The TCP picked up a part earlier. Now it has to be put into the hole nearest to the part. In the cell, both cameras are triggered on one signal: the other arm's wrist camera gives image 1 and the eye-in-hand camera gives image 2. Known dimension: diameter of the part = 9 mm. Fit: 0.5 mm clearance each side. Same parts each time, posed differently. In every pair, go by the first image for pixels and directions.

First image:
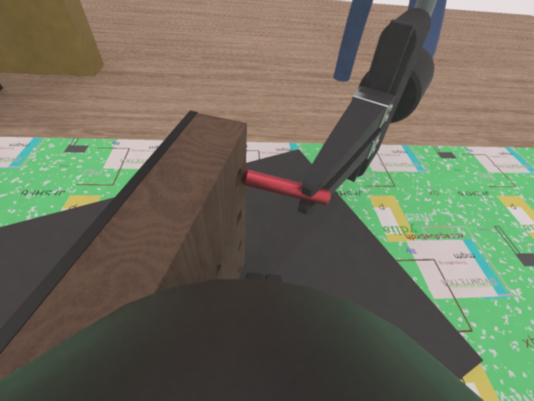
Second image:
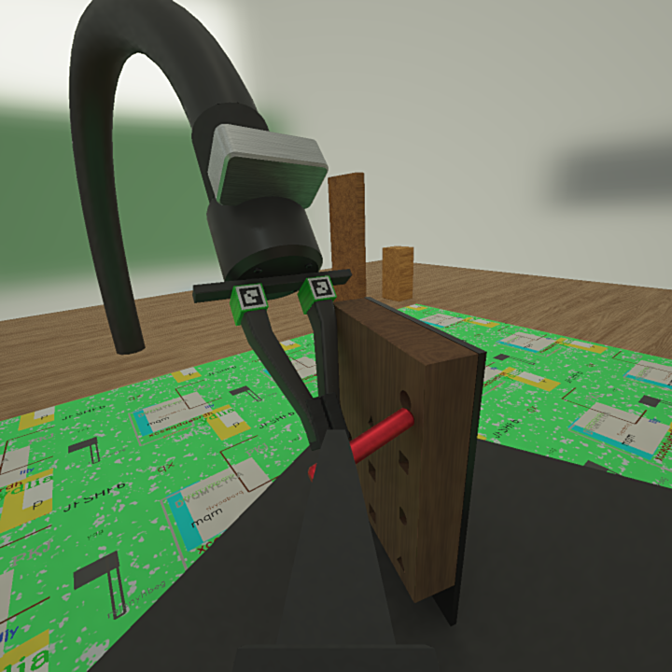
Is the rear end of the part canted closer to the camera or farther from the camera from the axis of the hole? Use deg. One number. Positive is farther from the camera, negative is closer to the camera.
16

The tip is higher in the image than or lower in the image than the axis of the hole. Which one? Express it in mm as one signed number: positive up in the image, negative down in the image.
1

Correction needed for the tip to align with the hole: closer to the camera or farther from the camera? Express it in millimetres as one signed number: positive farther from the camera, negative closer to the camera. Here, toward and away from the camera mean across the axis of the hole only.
-7
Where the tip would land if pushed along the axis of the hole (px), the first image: (241, 176)
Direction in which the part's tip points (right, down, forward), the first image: [-0.96, -0.23, -0.18]

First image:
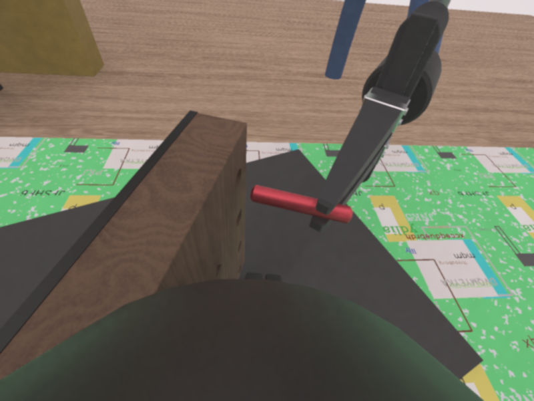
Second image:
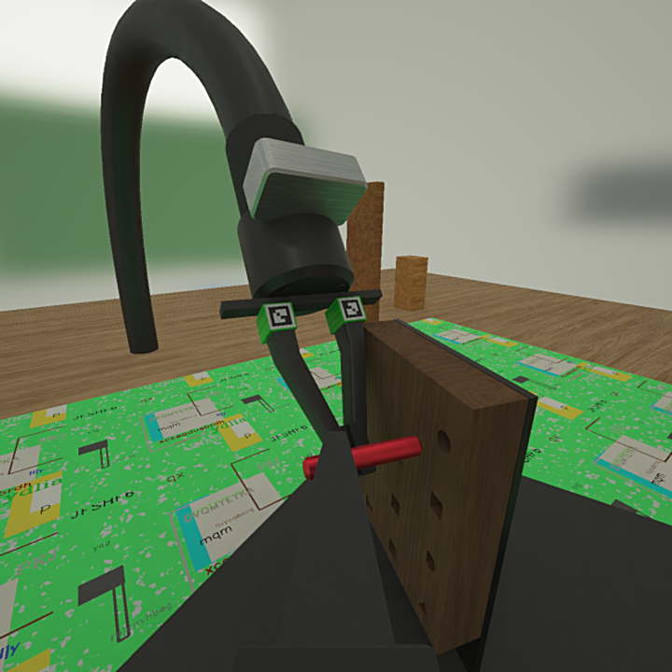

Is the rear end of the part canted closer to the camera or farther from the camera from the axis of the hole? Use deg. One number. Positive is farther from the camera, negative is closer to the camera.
0

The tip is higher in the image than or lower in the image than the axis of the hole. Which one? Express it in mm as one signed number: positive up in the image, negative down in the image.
-6

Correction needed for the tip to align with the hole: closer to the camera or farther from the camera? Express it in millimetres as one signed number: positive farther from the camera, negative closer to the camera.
1
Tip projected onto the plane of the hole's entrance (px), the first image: (235, 188)
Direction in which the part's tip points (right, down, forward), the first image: [-0.97, -0.22, 0.10]

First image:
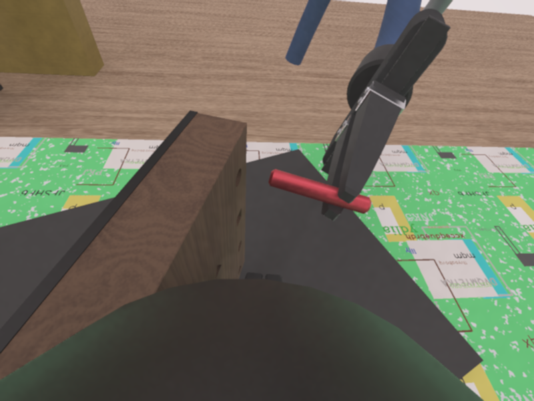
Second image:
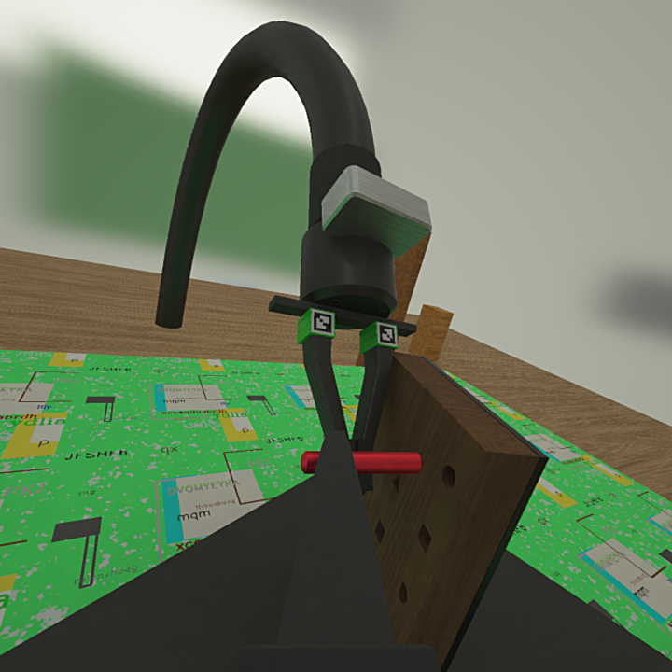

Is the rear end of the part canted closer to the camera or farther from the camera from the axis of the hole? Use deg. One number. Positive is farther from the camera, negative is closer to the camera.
4

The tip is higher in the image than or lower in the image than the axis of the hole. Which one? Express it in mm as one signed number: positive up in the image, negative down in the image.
4

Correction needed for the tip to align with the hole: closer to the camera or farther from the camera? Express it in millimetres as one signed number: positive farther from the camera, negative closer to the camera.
4
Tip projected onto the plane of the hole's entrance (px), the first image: (238, 169)
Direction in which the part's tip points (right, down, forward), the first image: [-0.96, -0.29, 0.03]

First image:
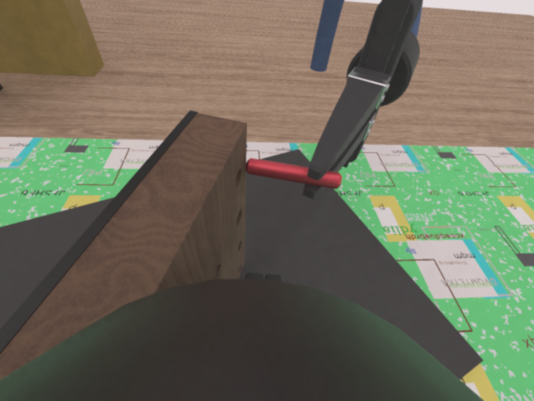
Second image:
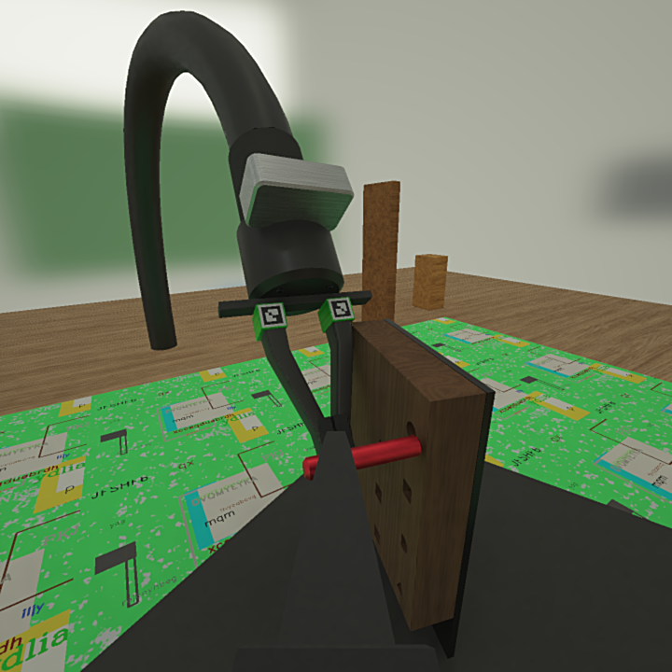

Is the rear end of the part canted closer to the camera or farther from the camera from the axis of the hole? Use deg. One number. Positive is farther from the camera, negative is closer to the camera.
2

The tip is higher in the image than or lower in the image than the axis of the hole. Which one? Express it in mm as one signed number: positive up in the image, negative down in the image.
7

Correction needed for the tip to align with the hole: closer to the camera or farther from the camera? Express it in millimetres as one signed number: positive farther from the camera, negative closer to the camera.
-7
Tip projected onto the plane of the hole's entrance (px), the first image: (244, 164)
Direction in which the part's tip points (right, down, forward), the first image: [-0.98, -0.18, 0.08]

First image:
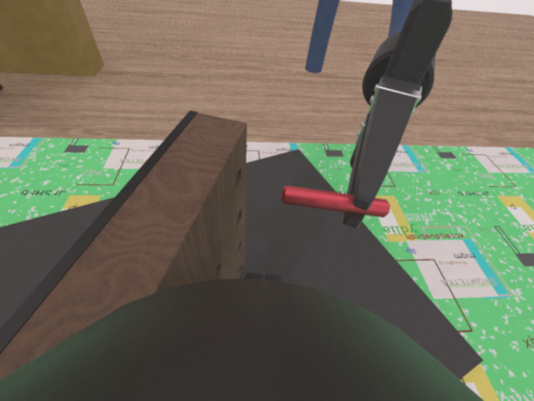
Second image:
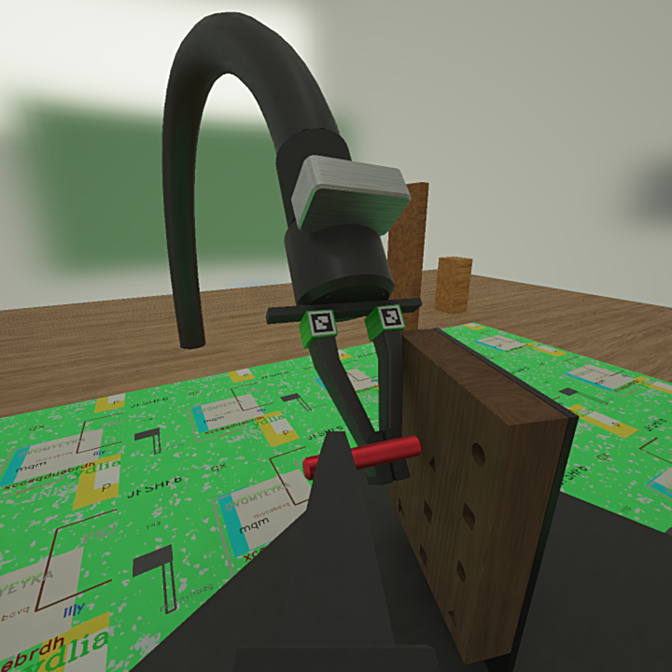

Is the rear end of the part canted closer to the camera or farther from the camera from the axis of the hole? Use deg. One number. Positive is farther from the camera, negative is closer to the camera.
4

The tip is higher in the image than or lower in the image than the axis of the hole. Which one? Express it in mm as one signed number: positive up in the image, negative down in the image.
-3

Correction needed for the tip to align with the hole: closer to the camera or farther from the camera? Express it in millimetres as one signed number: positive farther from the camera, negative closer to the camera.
8
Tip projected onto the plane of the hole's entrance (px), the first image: (233, 183)
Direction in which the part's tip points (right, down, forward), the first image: [-0.99, -0.14, 0.03]

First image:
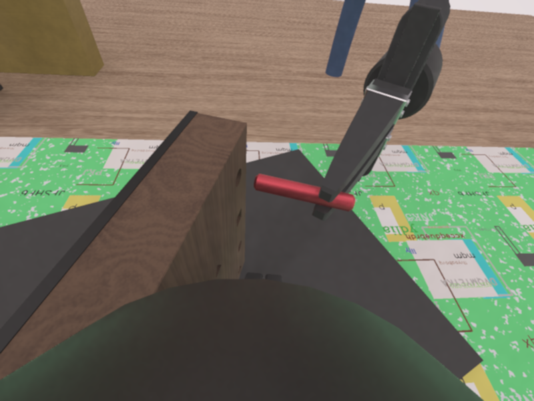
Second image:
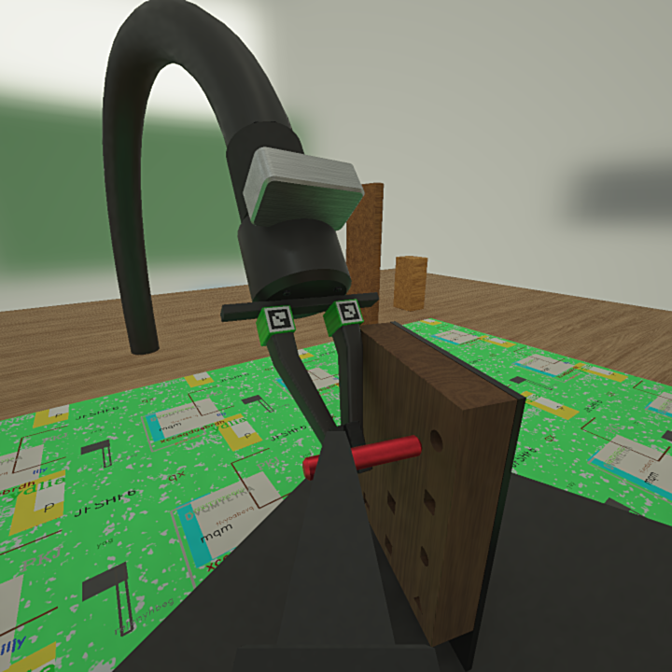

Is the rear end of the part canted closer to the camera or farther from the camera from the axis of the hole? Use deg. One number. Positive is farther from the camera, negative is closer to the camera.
0

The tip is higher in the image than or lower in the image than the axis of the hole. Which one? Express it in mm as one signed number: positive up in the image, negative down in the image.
0

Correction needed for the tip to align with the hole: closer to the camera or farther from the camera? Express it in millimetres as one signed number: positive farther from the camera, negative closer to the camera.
0
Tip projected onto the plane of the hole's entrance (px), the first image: (238, 177)
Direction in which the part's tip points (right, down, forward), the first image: [-0.97, -0.22, 0.10]
